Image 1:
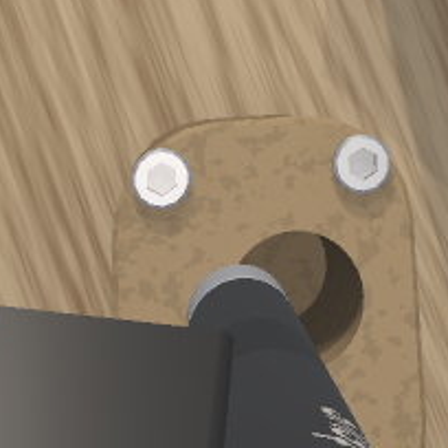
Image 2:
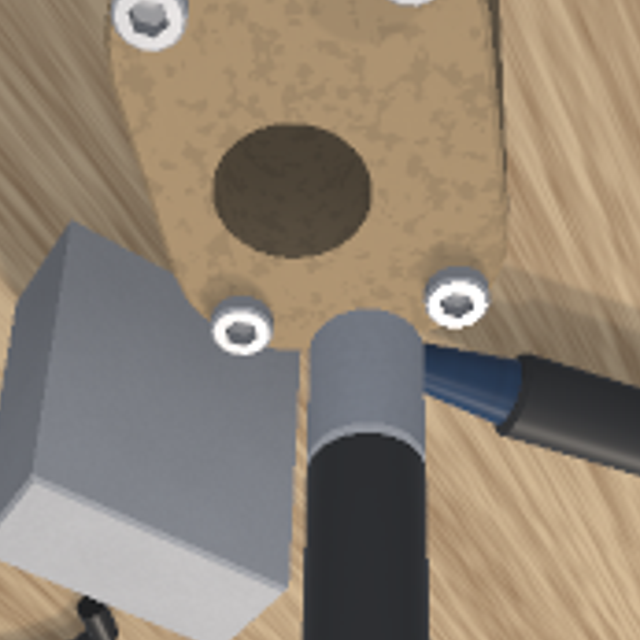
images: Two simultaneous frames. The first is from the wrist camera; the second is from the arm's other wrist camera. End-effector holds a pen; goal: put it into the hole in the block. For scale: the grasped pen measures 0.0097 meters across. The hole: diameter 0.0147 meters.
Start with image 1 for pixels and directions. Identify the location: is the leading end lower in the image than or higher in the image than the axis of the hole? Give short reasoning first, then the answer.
Leading end at (237, 315), hole at (295, 301)
Gap along the axis ≈ 18.8 mm
Pushed straight in, it lands at (229, 294)
Its miss has a component of 8.0 px toward the top of the picture
Scale that way ≈ 9.78 px/mm
Offset = 8.0 / 9.78 = 0.8 mm
Answer: higher
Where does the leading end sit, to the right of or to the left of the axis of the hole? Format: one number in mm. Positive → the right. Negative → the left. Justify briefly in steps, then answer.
Leading end at (237, 315), hole at (295, 301)
Gap along the axis ≈ 18.8 mm
Pushed straight in, it lands at (229, 294)
Its miss has a component of 66.1 px to the left
Scale that way ≈ 9.44 px/mm
Offset = 66.1 / 9.44 = 7.0 mm
Answer: -7.0
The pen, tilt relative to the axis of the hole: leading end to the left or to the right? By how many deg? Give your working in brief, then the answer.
Leading end at (237, 315)
50 mm back along its center line: (261, 404)
If it were straight, that would be at (272, 405)
The difference has a component of 10.9 px to the left
At about 15.13 px/mm, that's 10.9 / 15.13 = 0.7 mm
Its tail end leans asin(0.7 / 50) = 1° that way, so its leading end points to the right
Answer: right, 1 deg
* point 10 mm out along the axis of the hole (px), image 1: (303, 312)
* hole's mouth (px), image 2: (292, 193)
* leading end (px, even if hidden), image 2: (366, 344)
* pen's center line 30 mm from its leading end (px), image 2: (365, 630)
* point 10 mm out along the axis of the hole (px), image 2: (287, 271)
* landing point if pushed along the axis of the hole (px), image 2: (369, 194)
